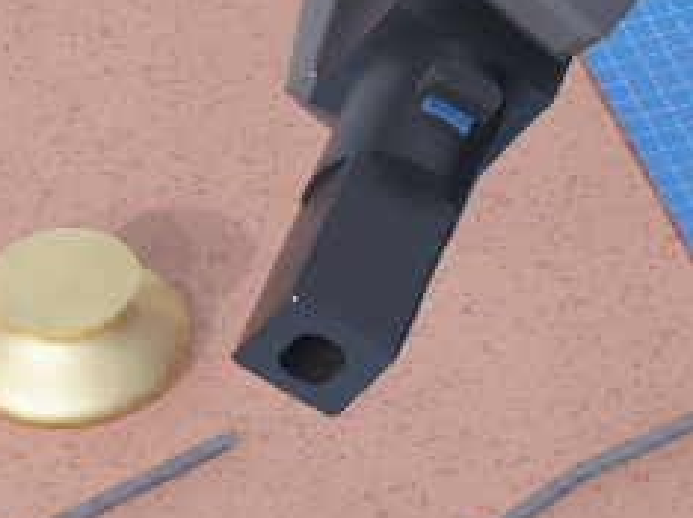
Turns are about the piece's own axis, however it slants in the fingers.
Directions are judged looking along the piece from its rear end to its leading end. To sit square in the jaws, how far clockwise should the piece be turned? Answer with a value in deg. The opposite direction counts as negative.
-10.8

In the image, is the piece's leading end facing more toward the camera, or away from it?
Toward
